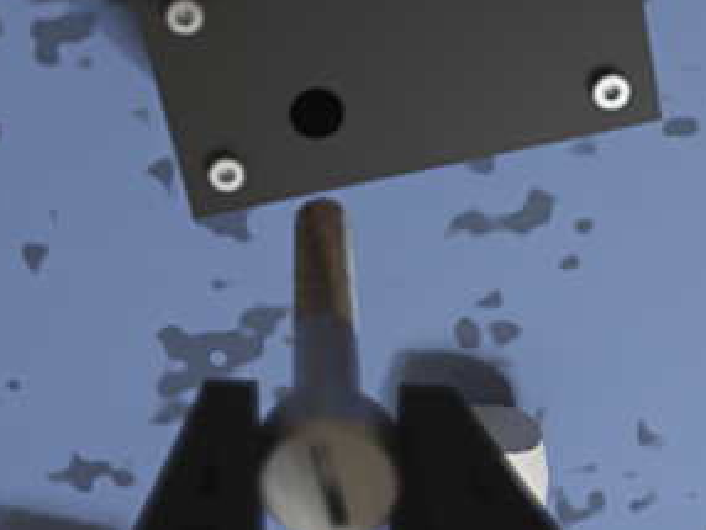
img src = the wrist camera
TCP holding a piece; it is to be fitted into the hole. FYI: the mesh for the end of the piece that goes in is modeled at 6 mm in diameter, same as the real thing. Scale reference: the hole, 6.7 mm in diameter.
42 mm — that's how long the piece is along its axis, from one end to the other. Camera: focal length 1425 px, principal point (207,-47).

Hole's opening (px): (316,113)
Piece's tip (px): (322,221)
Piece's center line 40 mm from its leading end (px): (329,469)
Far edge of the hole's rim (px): (320,138)
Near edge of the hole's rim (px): (313,87)
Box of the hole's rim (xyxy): [288, 87, 344, 138]
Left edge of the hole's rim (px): (288,117)
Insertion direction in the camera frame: [0.01, -0.31, 0.95]
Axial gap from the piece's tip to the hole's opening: 21.9 mm
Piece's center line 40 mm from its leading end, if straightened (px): (355,471)
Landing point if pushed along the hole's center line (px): (310,132)

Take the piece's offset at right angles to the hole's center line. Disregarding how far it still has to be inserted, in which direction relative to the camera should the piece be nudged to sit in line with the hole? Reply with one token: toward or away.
toward

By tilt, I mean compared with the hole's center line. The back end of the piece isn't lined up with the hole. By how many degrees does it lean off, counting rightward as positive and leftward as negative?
-3°

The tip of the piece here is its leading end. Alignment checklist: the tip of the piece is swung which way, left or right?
right
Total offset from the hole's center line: 2.6 mm
